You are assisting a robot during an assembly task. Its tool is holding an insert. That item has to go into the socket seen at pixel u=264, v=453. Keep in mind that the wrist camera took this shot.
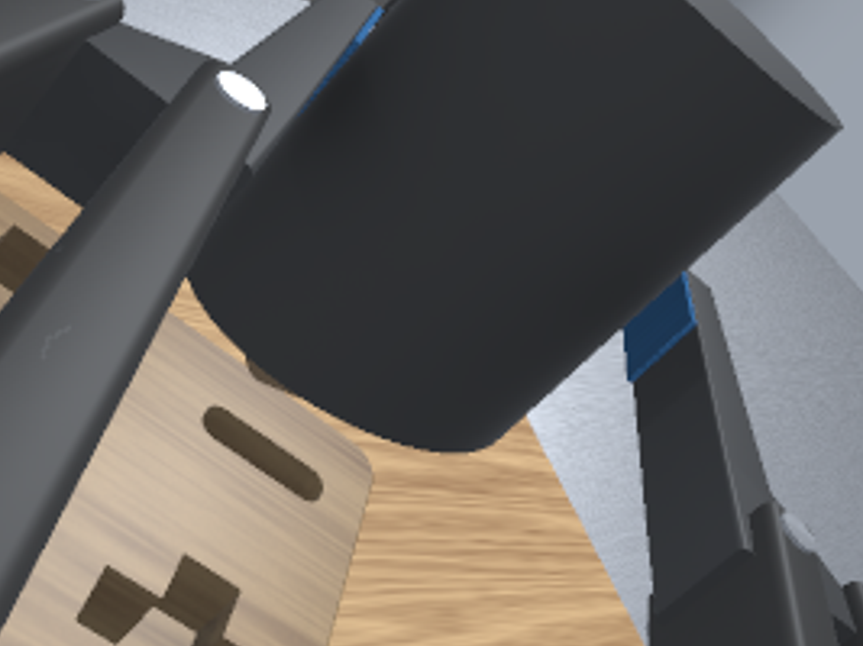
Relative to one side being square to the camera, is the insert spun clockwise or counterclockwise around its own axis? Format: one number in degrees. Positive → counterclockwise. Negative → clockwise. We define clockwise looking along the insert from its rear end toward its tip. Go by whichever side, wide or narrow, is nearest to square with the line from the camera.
+34.8
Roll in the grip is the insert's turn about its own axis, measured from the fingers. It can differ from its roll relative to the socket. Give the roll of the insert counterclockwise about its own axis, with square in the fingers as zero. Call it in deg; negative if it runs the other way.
+21.3
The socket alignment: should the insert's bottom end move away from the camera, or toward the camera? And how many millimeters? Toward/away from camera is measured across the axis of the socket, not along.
15.6 mm away
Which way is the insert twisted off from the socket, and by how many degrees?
Counterclockwise, 21.3°
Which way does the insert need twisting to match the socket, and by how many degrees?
Clockwise, 21.3°
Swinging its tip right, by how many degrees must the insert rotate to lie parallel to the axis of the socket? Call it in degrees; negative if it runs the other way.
+0.6
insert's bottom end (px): (312, 385)
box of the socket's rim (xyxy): [202, 406, 323, 501]
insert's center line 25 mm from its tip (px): (420, 277)
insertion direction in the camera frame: [-0.67, 0.68, 0.29]
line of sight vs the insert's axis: 55.9°
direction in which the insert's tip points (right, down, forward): [-0.68, 0.67, 0.30]
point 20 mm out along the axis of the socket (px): (336, 380)
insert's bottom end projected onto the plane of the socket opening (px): (209, 492)
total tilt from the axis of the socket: 0.7°
